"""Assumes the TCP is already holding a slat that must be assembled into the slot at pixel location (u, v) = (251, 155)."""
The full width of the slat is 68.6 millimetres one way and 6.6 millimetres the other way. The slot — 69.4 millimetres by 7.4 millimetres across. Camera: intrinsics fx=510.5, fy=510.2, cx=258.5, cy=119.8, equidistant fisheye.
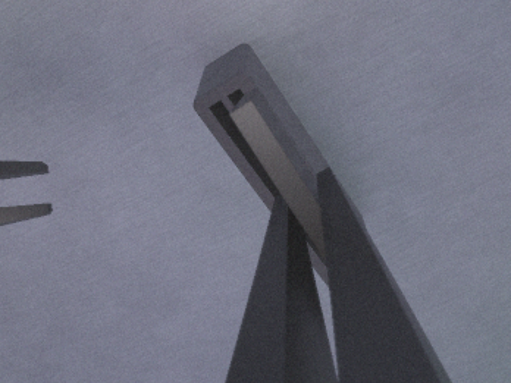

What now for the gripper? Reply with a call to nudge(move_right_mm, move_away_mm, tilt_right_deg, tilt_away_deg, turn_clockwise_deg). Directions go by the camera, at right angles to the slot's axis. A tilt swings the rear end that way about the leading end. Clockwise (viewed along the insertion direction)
nudge(-19.5, 17.5, 0, 17, 0)
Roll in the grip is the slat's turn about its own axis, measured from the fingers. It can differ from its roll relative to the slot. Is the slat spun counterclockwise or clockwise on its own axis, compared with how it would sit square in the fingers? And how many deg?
1.0° counterclockwise
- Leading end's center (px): (292, 155)
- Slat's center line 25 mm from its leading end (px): (295, 166)
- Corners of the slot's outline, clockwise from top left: (208, 107), (220, 100), (291, 199), (280, 205)
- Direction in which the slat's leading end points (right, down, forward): [0.01, -0.10, 1.00]
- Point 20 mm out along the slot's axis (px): (251, 173)
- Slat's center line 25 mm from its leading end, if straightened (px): (296, 183)
